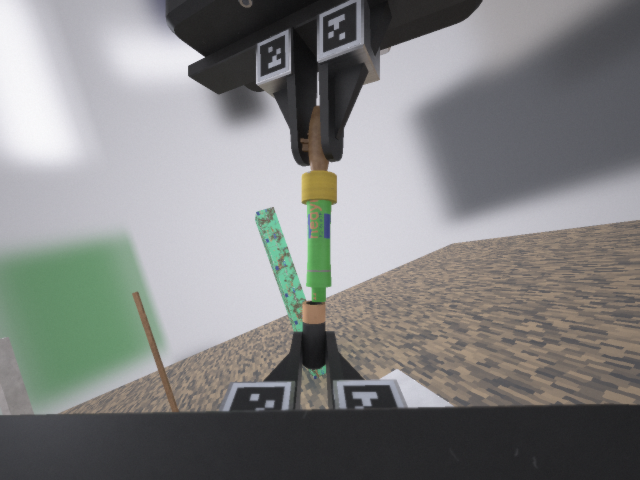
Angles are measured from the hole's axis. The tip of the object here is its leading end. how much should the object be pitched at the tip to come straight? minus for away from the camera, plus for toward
-3.1°

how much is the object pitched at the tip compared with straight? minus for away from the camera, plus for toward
+3.1°

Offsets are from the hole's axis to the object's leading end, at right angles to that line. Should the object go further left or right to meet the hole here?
left

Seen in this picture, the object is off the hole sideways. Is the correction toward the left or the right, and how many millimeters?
Toward the left, 1.9 mm

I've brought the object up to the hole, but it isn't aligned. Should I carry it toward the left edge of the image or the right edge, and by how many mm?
The left edge, 1.9 mm
